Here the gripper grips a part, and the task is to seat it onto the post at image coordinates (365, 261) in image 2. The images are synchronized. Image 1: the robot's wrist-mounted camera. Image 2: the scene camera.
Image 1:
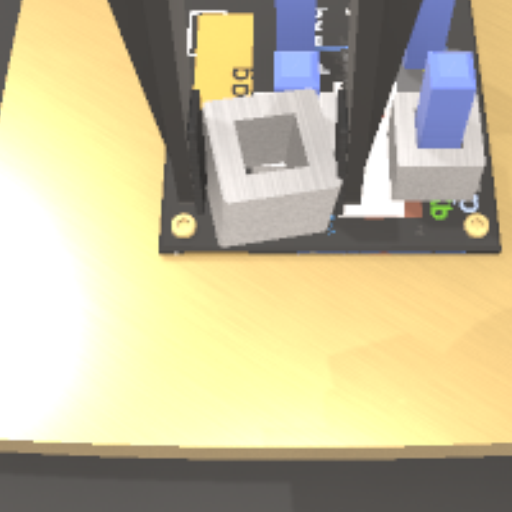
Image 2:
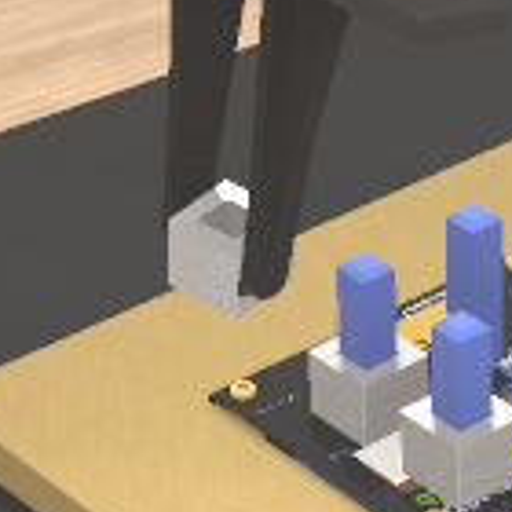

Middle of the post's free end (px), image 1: (296, 64)
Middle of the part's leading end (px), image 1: (262, 191)
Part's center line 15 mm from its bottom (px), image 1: (270, 146)
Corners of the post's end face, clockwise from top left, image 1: (281, 52), (311, 52), (311, 76), (281, 76)
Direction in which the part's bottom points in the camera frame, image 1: [-0.11, 0.49, 0.86]
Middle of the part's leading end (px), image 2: (230, 281)
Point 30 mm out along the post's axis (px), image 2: (361, 137)
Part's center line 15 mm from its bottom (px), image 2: (232, 222)
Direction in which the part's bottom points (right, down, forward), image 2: [-0.10, 0.75, 0.65]
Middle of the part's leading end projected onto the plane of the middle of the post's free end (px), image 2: (231, 302)
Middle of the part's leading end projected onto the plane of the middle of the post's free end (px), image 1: (263, 205)
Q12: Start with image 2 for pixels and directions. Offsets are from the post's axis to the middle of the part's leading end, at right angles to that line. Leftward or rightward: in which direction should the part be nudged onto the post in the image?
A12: Rightward
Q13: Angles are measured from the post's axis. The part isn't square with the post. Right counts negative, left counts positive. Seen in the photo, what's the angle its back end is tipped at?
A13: -4.0°
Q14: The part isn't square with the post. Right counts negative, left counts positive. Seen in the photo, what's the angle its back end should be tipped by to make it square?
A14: 4.0°
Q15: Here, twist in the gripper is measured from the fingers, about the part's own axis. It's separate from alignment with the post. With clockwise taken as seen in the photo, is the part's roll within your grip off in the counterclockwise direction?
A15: Yes
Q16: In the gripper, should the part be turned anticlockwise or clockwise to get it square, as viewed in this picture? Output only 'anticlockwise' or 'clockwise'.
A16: clockwise
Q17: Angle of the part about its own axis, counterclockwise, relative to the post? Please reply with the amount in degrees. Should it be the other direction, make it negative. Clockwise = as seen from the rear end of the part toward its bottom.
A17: +12.9
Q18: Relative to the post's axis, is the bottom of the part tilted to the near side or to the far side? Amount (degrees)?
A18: Far side, 5.1 degrees
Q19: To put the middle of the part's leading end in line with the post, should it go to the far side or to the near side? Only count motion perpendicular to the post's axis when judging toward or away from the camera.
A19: Far side
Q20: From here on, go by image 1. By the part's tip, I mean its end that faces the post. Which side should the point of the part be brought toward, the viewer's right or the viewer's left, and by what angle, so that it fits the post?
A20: The viewer's right, 6.5°
